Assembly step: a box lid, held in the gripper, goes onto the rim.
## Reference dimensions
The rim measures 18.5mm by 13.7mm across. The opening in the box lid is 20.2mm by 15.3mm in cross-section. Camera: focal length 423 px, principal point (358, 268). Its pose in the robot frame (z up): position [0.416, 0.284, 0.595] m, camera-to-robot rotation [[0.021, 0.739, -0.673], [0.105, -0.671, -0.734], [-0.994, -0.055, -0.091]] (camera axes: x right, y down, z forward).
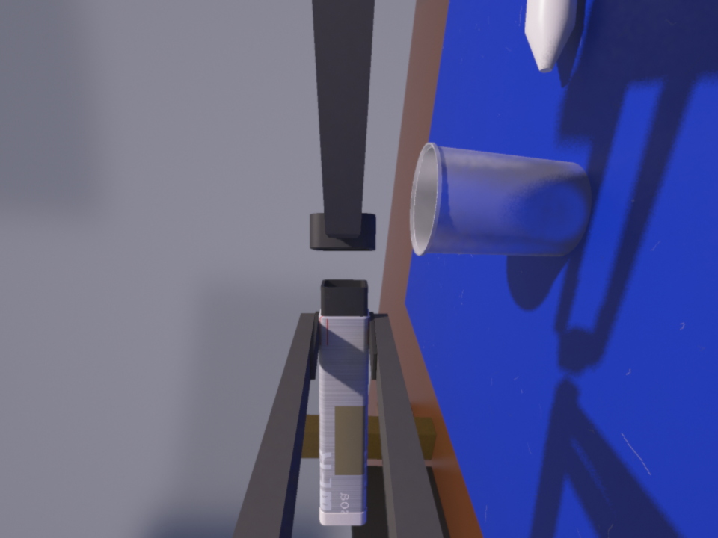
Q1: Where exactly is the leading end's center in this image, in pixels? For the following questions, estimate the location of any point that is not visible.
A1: (343, 249)
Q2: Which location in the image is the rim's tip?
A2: (344, 283)
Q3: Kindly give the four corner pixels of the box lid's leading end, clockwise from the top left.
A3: (307, 247), (375, 248), (376, 251), (315, 250)
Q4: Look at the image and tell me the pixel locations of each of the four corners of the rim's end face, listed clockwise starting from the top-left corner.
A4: (322, 279), (367, 279), (368, 287), (320, 287)
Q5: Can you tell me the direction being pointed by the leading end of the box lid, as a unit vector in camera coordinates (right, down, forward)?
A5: [-0.01, 1.00, -0.01]
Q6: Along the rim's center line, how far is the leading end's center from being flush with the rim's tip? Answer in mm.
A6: 14.1 mm
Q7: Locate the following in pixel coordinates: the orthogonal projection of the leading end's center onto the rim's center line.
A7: (344, 248)
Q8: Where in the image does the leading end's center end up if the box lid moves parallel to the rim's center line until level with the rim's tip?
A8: (343, 284)
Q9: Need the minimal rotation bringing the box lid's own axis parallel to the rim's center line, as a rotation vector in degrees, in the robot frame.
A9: [0, 1, -13]
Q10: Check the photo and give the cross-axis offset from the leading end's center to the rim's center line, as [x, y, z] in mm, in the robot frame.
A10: [-1.8, -1.3, -0.6]
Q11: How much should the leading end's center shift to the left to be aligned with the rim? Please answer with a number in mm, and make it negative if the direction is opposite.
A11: -0.5
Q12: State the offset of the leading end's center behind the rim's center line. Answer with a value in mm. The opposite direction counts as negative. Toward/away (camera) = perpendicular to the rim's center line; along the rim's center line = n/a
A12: -2.2
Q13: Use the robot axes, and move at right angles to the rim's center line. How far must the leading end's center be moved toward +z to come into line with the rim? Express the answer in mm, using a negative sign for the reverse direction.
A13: -0.6
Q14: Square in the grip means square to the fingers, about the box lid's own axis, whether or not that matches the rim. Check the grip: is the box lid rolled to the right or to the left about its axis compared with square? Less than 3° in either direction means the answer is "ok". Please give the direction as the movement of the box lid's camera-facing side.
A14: left
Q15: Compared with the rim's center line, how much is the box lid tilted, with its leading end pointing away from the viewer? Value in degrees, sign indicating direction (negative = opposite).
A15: -13
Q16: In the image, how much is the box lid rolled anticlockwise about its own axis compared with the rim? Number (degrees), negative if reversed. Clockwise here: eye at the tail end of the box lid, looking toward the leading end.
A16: -5
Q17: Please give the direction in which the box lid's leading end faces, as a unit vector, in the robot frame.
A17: [0.75, -0.66, -0.05]
